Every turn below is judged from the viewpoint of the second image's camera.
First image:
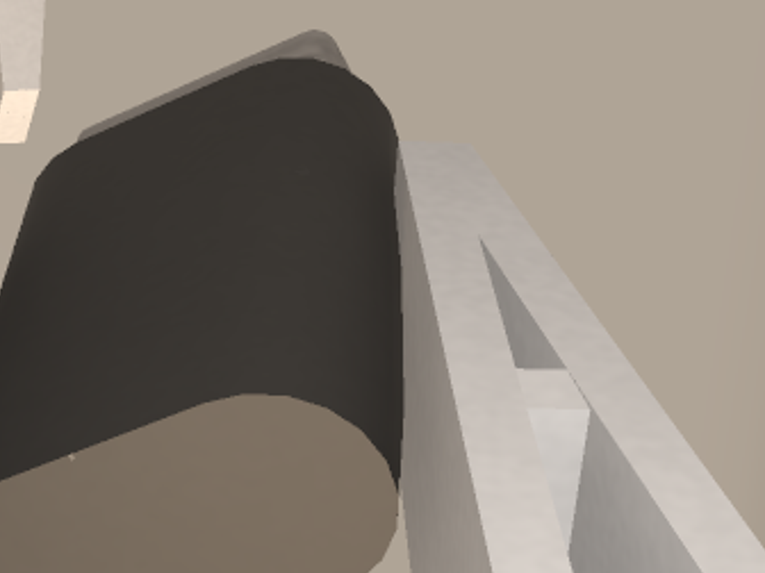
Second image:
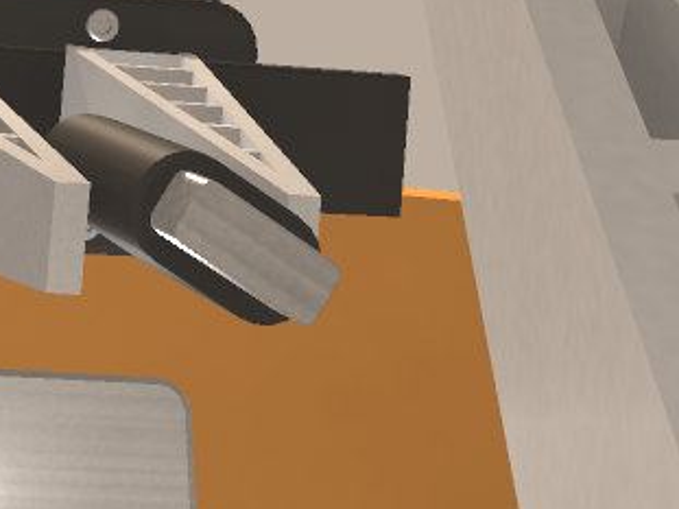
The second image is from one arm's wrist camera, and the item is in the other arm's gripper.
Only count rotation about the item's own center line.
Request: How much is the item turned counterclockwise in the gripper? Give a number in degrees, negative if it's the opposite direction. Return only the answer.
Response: -29
